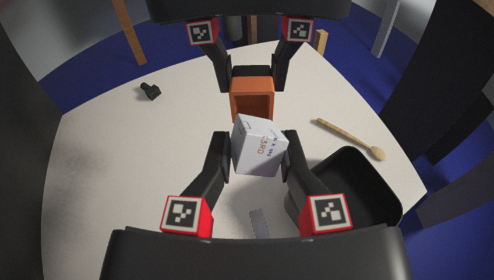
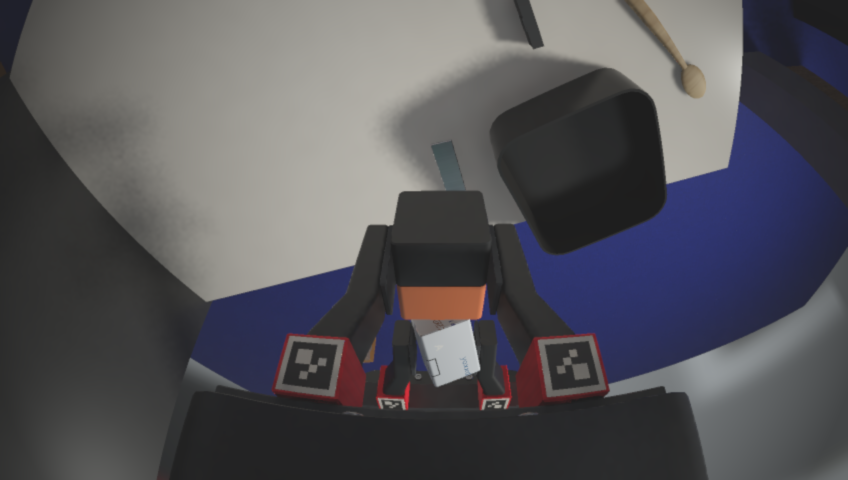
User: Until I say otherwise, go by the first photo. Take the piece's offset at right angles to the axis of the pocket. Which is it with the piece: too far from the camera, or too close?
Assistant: Too far from the camera, 2.5 mm.

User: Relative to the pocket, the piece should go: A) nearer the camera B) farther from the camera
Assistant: A

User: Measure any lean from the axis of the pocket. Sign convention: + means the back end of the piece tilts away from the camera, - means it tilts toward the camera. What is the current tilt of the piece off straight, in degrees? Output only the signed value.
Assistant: -24

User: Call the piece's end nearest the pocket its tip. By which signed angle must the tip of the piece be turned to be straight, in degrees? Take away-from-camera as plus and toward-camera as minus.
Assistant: -24°

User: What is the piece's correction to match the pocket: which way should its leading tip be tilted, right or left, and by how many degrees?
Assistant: Right, 12 degrees

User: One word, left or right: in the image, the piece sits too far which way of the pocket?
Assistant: left

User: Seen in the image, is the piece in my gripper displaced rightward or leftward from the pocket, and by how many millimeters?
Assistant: Leftward, 1.6 mm

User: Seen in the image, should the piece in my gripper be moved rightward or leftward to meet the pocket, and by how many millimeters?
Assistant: Rightward, 1.6 mm

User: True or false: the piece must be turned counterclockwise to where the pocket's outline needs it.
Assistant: True

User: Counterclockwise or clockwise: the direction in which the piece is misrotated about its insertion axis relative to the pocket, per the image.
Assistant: clockwise

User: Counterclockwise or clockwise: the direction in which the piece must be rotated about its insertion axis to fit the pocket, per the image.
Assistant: counterclockwise

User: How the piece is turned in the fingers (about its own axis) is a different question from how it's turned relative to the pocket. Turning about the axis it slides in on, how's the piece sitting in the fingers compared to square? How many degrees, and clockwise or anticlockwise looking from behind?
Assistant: 17 degrees clockwise
